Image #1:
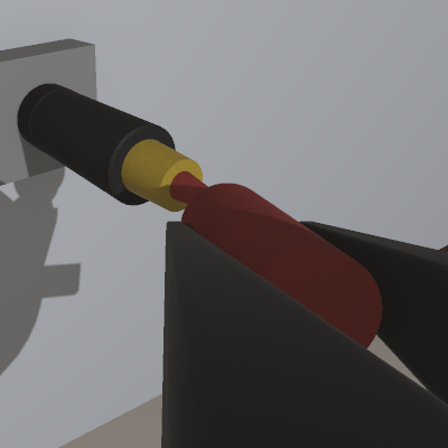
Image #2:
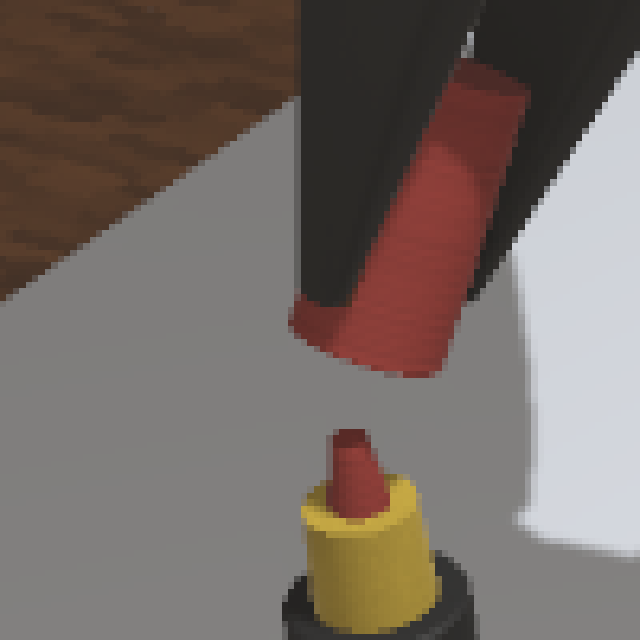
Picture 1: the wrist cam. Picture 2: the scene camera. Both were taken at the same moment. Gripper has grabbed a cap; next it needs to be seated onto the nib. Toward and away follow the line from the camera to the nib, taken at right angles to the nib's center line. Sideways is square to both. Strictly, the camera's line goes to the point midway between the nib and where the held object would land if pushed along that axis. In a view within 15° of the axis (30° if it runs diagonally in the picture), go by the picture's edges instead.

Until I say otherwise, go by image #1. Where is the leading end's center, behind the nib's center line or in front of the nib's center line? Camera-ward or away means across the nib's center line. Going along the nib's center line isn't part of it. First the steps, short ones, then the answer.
Image #1: leading end at (224, 225), nib at (210, 200)
Image #2: leading end at (365, 347), nib at (348, 438)
Let g be the gap along the axis, d the offset away from image #1's camera, and s the offset downward in image #1
s ≈ 3.2 mm
In image #1 it looks 4.5 mm out along the axis: 0.8 g + 0.6 d - 0.01 s = 4.5
In image #2 it looks 3.6 mm across the axis (right is positive): -0.97 d - 0.24 s = 3.6
Solving: g = 9.0 mm, d = -4.5 mm
Final answer: in front

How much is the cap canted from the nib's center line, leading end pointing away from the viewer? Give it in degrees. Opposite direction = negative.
28
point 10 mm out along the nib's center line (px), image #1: (248, 220)
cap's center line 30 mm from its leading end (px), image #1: (302, 301)
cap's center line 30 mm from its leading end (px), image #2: (442, 97)
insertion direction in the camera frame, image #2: [0.00, 0.81, 0.59]
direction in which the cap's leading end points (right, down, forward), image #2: [-0.34, 0.91, 0.24]
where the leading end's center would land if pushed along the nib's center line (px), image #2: (376, 414)
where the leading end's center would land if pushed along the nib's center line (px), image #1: (191, 207)
